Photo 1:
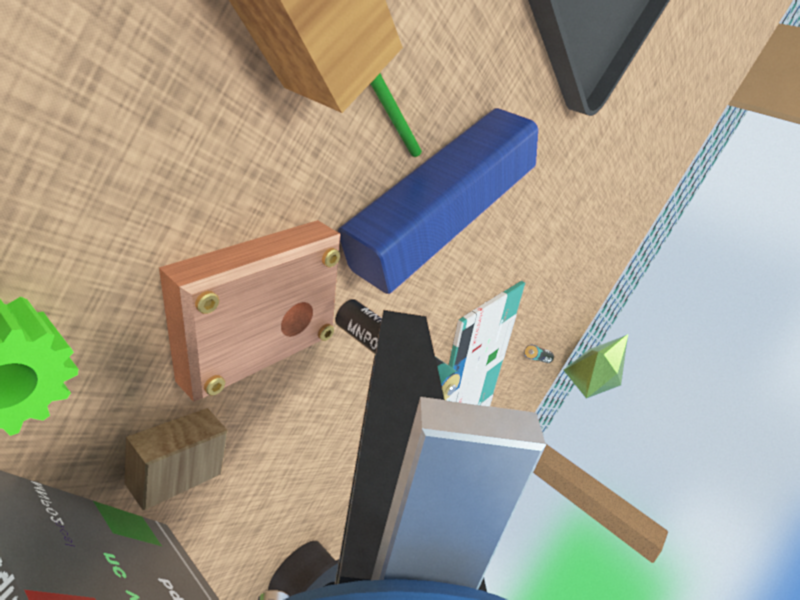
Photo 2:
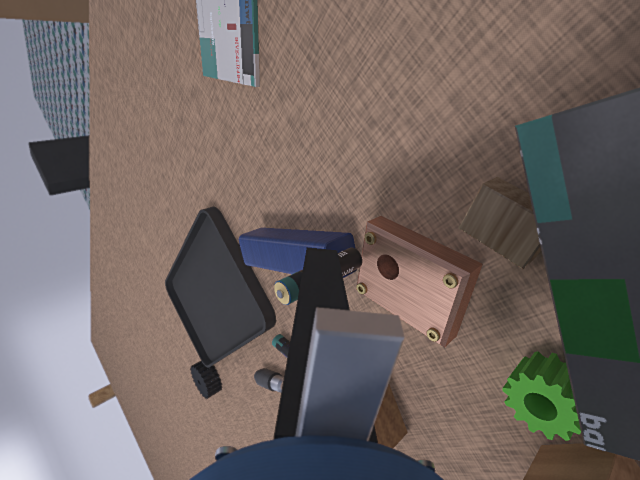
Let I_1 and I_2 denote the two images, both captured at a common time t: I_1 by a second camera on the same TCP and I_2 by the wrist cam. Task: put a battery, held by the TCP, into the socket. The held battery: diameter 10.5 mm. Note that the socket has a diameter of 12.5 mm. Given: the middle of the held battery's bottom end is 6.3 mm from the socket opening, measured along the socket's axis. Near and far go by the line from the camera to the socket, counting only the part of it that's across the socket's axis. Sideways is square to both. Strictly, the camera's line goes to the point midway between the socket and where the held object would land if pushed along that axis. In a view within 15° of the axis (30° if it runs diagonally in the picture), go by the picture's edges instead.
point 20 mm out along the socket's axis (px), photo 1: (338, 352)
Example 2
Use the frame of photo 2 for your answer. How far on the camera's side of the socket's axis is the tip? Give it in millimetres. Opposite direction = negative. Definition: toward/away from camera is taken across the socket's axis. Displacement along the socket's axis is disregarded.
-9.9
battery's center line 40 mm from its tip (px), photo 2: (289, 289)
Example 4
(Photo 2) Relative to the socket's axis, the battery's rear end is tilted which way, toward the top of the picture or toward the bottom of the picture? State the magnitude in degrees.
up, 1°
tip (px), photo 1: (346, 312)
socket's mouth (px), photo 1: (297, 319)
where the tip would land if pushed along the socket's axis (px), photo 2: (363, 253)
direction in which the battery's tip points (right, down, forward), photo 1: [-0.71, -0.48, 0.51]
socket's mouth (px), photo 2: (387, 267)
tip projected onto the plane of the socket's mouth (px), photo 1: (333, 303)
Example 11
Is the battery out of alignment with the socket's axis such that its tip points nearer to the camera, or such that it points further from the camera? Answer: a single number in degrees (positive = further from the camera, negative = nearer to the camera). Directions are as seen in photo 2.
0
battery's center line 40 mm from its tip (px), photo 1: (438, 380)
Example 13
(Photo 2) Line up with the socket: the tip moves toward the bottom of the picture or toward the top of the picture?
down
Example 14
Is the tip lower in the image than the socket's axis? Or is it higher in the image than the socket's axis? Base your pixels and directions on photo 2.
higher
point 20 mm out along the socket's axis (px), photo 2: (359, 283)
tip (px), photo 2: (354, 257)
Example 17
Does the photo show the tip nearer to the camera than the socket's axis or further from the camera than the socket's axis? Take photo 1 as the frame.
further
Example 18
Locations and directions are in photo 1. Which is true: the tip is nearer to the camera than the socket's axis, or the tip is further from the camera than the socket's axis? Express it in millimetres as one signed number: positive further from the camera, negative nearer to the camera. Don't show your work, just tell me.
+9.8
